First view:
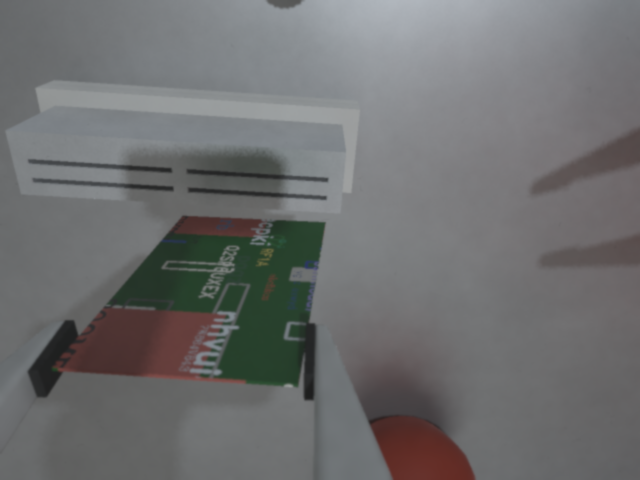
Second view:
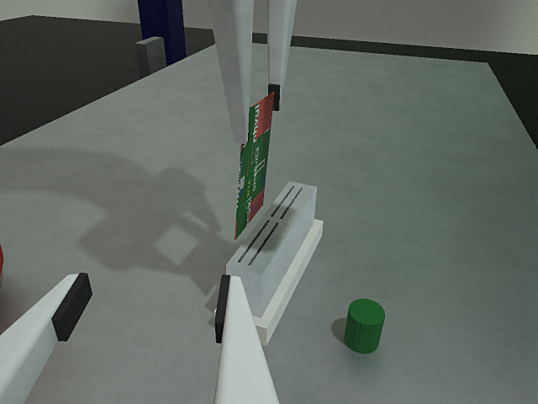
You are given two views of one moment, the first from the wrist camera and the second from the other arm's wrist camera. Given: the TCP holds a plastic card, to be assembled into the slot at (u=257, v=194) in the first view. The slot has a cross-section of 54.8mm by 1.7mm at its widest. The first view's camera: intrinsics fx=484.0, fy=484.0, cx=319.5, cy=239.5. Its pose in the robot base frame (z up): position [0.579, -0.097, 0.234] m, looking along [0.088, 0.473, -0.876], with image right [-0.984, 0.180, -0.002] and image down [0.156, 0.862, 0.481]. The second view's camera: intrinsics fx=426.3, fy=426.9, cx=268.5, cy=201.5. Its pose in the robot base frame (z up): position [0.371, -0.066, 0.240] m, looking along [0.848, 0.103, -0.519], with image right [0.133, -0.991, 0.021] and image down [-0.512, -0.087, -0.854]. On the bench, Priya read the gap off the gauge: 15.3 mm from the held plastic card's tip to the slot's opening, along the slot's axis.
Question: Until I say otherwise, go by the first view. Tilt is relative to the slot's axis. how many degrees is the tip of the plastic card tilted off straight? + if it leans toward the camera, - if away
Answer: -2°

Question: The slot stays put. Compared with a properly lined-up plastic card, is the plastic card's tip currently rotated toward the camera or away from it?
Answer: The tip is rotated 2° away from the camera.

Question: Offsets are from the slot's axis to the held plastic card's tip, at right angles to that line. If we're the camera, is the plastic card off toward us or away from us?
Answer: away from us

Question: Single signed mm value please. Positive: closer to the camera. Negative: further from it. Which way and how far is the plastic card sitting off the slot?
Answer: -3.5

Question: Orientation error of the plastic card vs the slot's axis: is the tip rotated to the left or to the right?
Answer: Right

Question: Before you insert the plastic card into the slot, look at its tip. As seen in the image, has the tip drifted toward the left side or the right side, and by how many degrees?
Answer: The right side, 5 degrees

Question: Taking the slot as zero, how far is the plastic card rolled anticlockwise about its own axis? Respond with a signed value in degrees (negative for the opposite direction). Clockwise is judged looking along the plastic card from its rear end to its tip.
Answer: 3

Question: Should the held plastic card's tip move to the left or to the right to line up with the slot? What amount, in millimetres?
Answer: Left, 1.2 mm

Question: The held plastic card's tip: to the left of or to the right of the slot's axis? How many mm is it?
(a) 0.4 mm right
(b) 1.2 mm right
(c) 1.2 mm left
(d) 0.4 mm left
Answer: b
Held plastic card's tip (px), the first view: [253, 219]
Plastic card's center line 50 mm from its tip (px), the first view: [217, 289]
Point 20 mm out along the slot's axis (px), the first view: [251, 216]
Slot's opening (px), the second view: [254, 239]
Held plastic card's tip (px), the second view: [249, 221]
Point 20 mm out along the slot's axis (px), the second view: [254, 216]
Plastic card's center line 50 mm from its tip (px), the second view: [255, 155]
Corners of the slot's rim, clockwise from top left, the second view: [267, 220], [269, 220], [240, 261], [237, 261]
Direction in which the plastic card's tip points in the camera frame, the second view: [-0.10, 0.88, 0.47]
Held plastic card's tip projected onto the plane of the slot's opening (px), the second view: [249, 238]
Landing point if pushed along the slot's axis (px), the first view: [258, 202]
